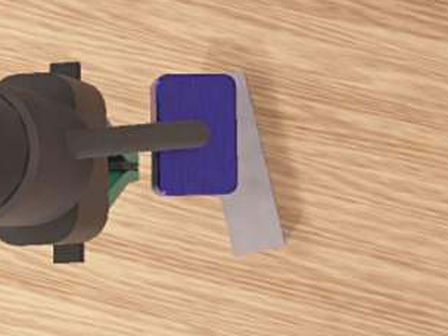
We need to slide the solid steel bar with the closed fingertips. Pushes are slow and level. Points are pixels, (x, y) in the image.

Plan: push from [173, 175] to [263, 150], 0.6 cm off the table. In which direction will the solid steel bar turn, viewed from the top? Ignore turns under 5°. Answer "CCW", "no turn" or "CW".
CW
